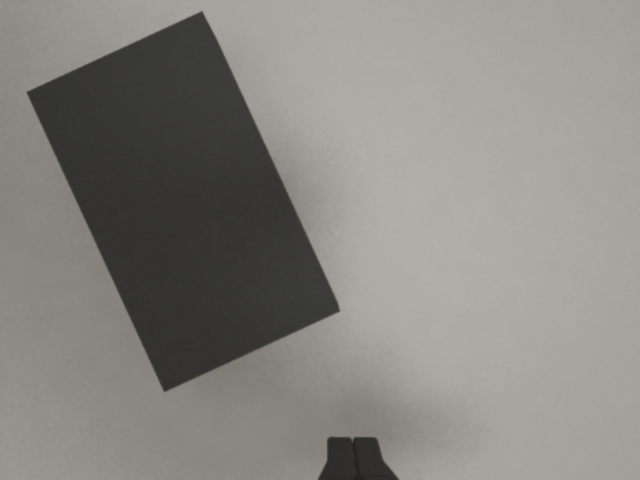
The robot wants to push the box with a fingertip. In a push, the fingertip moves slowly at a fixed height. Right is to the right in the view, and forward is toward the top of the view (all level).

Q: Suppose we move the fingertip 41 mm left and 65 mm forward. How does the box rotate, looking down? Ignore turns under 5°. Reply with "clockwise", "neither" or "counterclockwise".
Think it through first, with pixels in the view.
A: The push goes from (352, 457) to (218, 242).
In the view, it goes mostly up.
The center of mass is at (192, 204).
The push's line passes through the center of mass.
Pushing up, through the center of mass, slides it with almost no turn.
Answer: neither

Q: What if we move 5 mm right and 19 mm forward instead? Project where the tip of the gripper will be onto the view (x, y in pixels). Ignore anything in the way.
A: (368, 395)

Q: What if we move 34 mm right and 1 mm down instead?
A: (463, 456)
